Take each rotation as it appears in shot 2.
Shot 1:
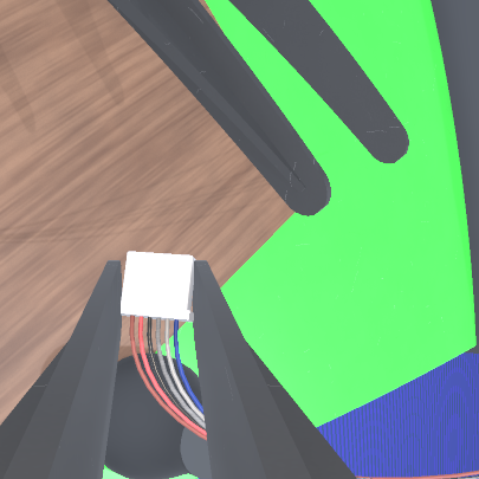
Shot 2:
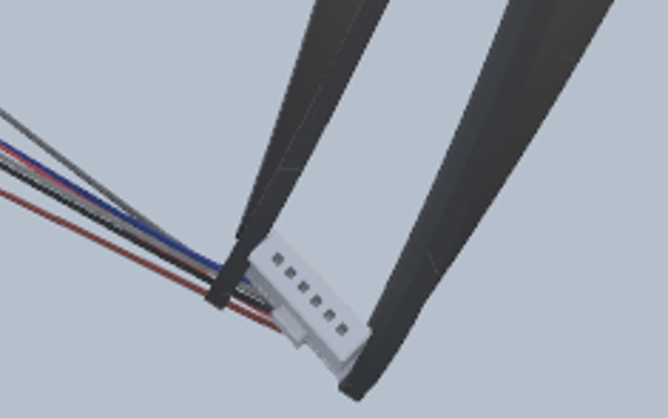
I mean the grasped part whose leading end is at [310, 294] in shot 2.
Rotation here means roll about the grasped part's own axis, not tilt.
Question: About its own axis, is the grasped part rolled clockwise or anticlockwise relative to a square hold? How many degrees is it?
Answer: 14.7 degrees clockwise
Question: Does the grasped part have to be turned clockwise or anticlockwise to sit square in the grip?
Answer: anticlockwise
